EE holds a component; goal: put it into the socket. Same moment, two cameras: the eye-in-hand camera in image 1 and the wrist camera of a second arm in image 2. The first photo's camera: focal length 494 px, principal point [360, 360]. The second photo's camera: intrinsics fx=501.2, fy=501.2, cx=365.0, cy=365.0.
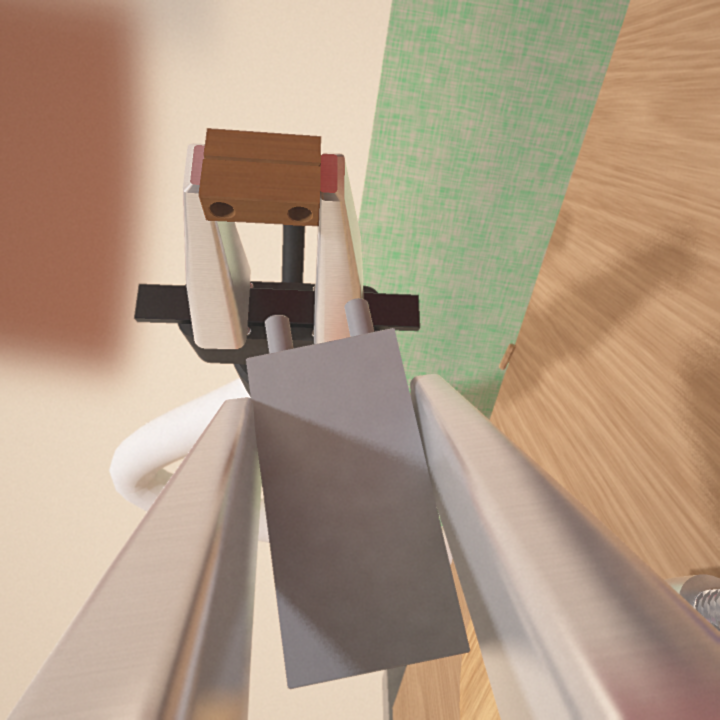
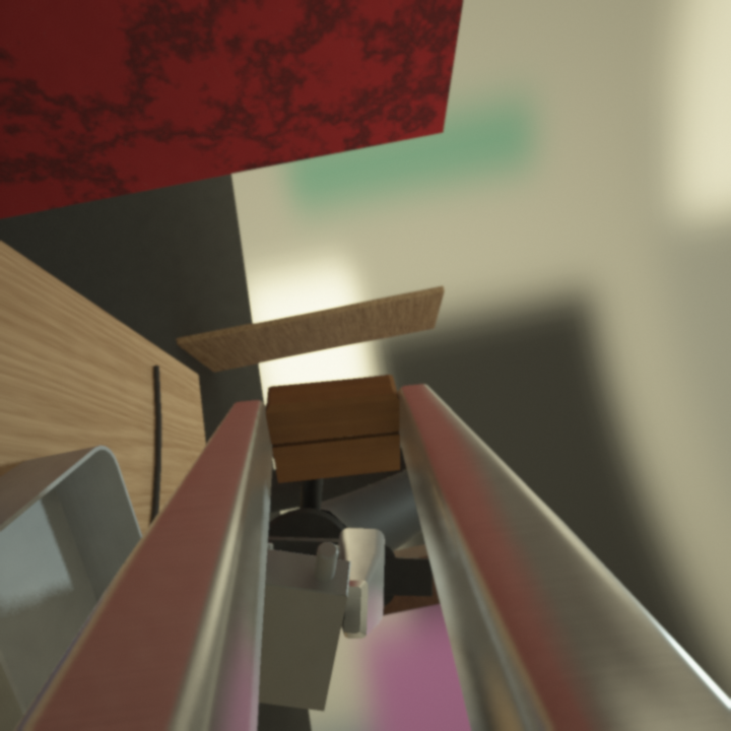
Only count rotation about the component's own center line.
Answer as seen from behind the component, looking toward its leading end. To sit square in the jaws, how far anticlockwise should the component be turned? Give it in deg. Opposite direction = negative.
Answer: -5
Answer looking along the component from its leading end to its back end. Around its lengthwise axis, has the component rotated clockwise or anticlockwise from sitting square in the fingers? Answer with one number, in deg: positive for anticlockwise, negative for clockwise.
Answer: -5
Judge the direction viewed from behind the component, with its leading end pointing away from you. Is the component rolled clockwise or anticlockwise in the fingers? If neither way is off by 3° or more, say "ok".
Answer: Anticlockwise
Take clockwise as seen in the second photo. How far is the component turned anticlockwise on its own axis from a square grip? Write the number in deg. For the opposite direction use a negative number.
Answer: -5
